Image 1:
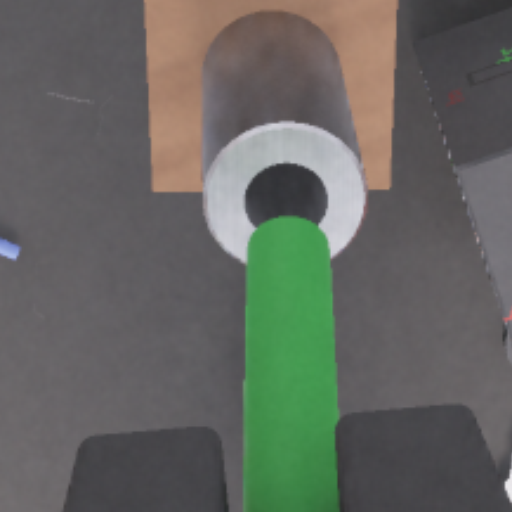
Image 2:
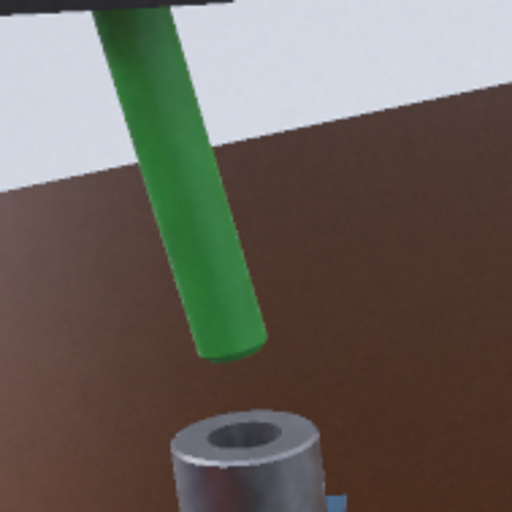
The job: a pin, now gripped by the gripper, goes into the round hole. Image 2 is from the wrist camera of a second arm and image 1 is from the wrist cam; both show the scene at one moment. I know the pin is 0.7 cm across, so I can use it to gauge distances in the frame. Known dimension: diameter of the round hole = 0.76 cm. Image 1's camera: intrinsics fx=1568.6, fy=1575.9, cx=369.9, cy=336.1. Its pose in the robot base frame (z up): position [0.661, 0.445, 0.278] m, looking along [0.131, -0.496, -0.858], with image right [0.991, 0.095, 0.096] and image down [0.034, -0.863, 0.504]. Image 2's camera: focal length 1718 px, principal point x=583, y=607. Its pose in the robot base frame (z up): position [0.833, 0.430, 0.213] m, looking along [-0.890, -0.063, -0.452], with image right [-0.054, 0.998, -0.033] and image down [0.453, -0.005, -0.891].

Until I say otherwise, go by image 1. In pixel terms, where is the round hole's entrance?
x=286, y=201
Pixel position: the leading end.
x=288, y=243
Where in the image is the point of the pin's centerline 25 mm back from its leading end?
x=292, y=451
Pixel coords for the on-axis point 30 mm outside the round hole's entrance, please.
x=306, y=379
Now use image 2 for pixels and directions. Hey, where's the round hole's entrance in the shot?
x=244, y=435
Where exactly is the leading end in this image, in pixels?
x=235, y=353
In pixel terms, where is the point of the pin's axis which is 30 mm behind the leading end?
x=141, y=45
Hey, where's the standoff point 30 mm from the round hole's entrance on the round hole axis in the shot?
x=205, y=134
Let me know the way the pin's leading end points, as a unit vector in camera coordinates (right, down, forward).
[0.21, 0.89, 0.41]
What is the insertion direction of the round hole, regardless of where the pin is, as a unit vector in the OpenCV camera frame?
[0.03, 0.89, 0.45]
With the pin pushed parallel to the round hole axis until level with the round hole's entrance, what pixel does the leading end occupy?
x=246, y=434
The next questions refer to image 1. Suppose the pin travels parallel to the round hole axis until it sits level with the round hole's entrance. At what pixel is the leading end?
x=283, y=200
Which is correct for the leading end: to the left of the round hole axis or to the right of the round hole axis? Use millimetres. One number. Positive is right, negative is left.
-0.2
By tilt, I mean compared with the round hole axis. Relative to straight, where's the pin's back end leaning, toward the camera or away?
It's leaning away from the camera.
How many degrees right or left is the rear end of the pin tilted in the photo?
3° left.
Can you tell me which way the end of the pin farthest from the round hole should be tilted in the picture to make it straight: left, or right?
Right
